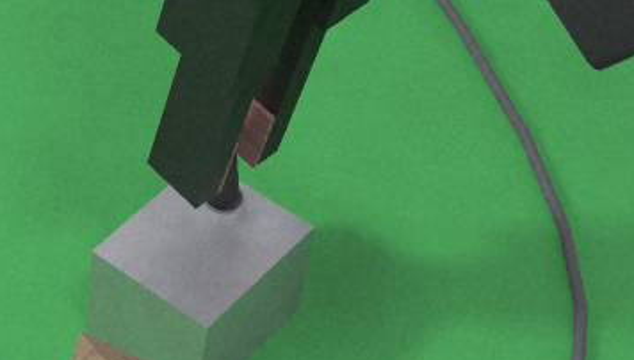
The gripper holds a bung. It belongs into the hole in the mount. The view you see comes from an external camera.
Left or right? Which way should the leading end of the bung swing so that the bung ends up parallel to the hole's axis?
left
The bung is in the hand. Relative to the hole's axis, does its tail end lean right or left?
left
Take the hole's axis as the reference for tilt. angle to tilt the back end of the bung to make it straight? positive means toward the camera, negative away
-13.0°
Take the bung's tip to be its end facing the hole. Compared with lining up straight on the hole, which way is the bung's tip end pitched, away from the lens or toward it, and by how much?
Away from the lens, 13.0°
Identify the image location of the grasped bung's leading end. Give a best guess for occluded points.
(224, 193)
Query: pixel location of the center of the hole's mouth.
(224, 196)
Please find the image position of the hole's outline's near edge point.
(222, 210)
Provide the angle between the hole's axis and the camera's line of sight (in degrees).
43.5
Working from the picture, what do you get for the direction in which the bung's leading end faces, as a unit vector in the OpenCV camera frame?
[0.18, 0.56, 0.81]
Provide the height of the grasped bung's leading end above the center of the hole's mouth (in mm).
1.5
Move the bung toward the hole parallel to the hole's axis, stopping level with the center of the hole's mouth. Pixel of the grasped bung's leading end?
(224, 196)
